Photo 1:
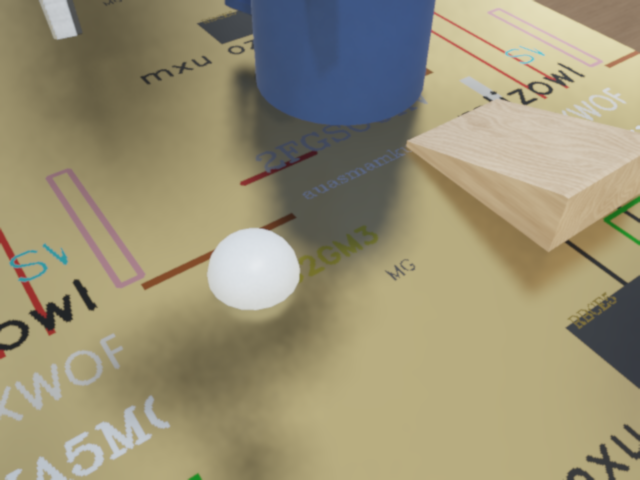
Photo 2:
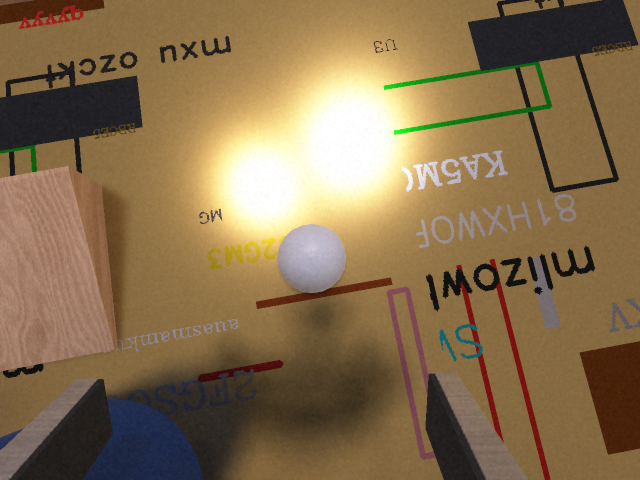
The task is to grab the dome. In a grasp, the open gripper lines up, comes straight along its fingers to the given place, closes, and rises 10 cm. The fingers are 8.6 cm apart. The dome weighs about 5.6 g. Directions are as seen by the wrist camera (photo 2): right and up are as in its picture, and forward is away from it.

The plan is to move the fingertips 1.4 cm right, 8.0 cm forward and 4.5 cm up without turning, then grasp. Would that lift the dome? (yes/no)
yes
